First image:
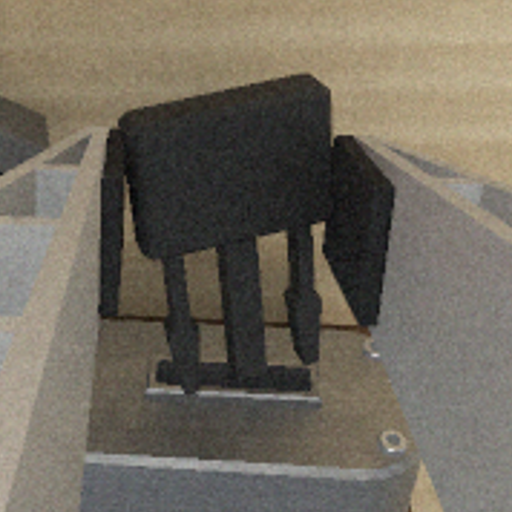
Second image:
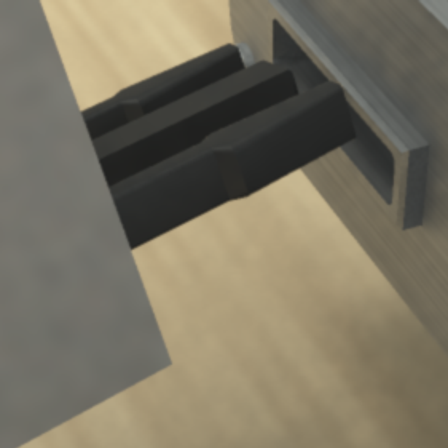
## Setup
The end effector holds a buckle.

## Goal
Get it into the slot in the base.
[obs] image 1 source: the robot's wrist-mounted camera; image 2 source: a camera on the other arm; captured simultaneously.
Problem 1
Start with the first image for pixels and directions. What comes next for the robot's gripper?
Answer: Swing the buckle's tail end 8 deg right and 8 deg to the near side, pivoting on its tip. Turn it 18 deg clockwise, as seen from its tail end. Move the buckle 2 mm left and 1 mm to the far side. Then guide it straight in.

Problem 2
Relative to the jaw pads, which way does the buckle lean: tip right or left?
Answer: right

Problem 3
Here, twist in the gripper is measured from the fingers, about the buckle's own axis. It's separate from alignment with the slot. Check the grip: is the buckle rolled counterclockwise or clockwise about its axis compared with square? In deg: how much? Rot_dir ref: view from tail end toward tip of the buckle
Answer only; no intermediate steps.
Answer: counterclockwise, 15 deg

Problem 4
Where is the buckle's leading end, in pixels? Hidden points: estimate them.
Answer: (247, 370)

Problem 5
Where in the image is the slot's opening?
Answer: (232, 375)

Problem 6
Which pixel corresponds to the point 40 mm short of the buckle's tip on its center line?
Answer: (224, 116)

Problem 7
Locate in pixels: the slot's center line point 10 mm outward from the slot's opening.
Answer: (236, 326)

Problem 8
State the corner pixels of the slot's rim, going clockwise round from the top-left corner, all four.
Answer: (156, 359), (310, 367), (312, 392), (155, 384)

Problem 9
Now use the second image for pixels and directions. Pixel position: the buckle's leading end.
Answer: (288, 88)

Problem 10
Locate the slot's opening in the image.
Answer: (329, 107)

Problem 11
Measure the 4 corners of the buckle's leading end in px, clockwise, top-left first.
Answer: (227, 42), (341, 84), (357, 139), (242, 90)

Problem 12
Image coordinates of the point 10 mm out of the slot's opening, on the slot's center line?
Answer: (218, 135)

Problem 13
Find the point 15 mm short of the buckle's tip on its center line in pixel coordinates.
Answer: (130, 163)

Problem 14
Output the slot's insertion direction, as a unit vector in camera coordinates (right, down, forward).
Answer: [0.89, -0.30, 0.34]

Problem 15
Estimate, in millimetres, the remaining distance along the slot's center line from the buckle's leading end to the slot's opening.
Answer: 3 mm

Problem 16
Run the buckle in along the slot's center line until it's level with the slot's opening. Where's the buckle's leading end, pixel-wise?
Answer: (319, 80)

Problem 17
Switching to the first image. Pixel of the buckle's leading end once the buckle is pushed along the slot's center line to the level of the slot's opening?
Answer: (246, 383)
